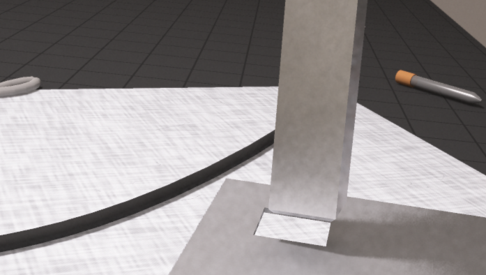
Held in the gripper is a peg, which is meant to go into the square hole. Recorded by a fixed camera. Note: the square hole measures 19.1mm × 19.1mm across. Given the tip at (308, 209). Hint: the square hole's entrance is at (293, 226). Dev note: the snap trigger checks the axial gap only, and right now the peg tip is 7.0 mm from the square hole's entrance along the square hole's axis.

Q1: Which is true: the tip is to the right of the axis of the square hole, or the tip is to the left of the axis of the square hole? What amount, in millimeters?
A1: Right, 3 mm
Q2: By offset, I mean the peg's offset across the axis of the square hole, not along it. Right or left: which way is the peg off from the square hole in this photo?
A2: It's off to the right.
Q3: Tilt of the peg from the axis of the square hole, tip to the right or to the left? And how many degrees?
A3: Right, 2°
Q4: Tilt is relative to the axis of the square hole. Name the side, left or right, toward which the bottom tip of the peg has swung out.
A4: right
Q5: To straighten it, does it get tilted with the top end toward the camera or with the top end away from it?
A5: Top toward
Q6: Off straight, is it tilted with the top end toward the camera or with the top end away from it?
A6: Top away
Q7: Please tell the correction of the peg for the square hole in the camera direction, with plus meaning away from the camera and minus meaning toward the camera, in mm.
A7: +4 mm
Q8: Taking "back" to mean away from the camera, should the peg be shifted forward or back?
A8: back
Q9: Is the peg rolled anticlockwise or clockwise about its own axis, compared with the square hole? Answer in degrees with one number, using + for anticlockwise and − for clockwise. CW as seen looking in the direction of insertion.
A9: -6
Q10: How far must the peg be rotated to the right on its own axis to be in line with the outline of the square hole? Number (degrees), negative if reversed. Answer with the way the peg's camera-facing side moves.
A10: 6
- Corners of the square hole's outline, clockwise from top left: (264, 207), (331, 217), (325, 246), (253, 234)
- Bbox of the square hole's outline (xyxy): [253, 207, 331, 246]
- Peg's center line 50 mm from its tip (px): (326, 16)
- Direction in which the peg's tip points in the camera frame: [-0.08, 0.97, 0.23]
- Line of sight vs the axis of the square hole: 66°
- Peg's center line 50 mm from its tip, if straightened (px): (332, 19)
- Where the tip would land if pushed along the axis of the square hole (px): (305, 233)
